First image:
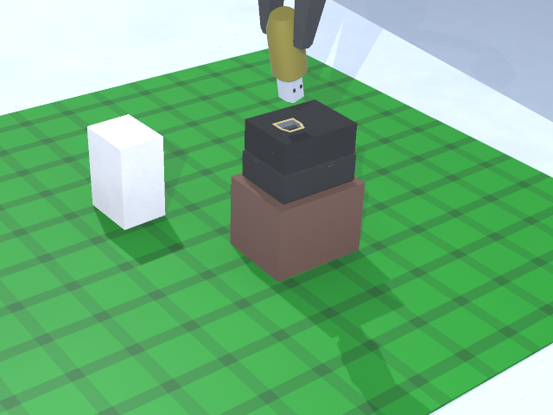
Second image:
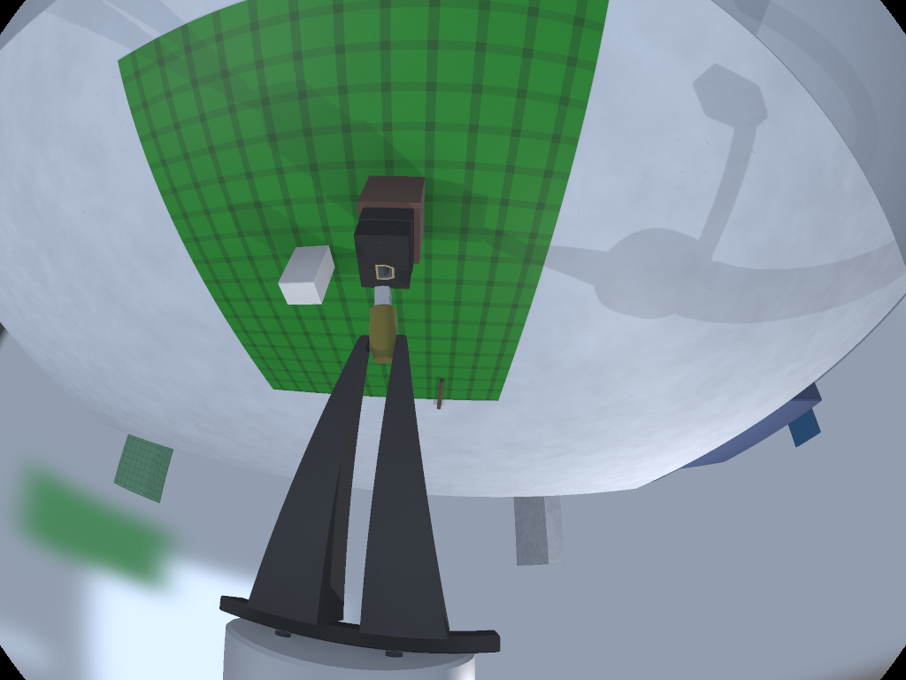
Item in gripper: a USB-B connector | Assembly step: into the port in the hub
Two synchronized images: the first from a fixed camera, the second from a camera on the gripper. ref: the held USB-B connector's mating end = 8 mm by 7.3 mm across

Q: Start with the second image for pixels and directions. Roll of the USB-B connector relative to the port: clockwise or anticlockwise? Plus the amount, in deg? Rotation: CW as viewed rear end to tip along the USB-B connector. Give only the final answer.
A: anticlockwise, 5.4°

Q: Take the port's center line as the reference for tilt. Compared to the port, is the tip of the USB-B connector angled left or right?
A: Left.

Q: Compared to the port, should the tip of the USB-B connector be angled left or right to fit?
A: Right.

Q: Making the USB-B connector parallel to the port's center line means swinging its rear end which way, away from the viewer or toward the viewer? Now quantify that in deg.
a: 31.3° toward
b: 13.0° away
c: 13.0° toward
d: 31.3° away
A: c
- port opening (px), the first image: (289, 125)
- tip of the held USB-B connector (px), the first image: (292, 96)
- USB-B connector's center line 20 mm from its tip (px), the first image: (287, 54)
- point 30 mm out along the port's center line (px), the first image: (293, 55)
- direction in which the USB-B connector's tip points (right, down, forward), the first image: [0.10, 0.71, 0.70]
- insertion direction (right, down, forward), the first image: [-0.04, 0.86, 0.51]
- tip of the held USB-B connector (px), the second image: (383, 289)
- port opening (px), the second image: (385, 272)
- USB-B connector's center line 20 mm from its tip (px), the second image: (383, 324)
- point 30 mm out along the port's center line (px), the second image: (376, 313)
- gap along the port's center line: 13 mm
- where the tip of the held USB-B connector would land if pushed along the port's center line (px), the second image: (386, 272)
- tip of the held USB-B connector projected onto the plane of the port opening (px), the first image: (291, 126)

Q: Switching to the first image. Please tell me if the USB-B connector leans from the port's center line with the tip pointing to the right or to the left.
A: right

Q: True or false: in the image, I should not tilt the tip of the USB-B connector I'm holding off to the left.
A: False

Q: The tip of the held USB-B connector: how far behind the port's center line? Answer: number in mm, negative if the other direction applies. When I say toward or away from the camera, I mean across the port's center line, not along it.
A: -1

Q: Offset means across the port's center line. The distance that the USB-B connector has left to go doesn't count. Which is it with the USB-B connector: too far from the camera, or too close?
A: Too close to the camera, 1 mm.
